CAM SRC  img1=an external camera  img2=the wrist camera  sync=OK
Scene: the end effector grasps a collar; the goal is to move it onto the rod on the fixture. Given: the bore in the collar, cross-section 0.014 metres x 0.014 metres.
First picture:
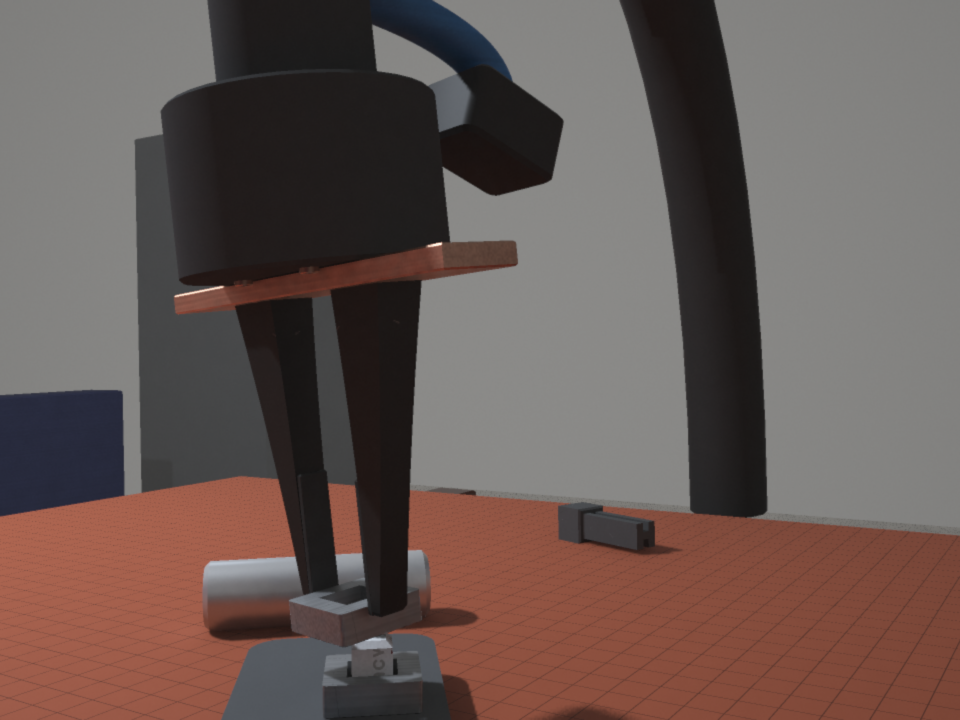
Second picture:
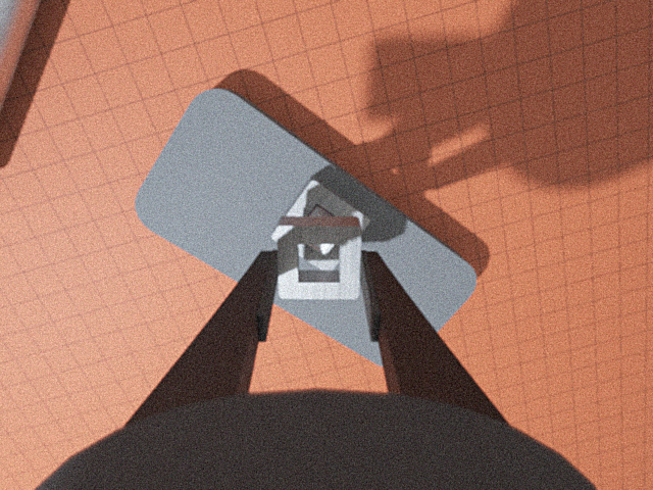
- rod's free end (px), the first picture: [371, 636]
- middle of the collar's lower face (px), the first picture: [356, 625]
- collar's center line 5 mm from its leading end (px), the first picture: [355, 608]
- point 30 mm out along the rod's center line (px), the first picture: [369, 529]
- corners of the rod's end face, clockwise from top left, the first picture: [358, 633], [385, 631], [386, 640], [357, 641]
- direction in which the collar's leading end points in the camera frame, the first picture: [0.10, 0.99, 0.03]
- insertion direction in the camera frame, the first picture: [0.02, 1.00, 0.01]
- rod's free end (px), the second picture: [322, 237]
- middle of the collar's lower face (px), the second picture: [319, 252]
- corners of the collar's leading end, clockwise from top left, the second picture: [278, 215], [359, 216], [356, 285], [281, 285]
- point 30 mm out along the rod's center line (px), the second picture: [327, 274]
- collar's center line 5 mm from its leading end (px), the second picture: [319, 258]
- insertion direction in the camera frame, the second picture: [-0.06, -0.35, 0.93]
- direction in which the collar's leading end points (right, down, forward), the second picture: [-0.02, -0.42, 0.91]
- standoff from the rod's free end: 3.6 mm
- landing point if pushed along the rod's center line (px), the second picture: [318, 248]
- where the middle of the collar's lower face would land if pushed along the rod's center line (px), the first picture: [357, 638]

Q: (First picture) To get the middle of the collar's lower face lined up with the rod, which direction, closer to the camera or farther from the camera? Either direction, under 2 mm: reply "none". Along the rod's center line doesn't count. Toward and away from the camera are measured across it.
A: none

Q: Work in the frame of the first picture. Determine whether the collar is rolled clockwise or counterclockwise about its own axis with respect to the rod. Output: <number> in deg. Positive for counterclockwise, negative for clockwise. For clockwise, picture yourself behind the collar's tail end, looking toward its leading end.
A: 36
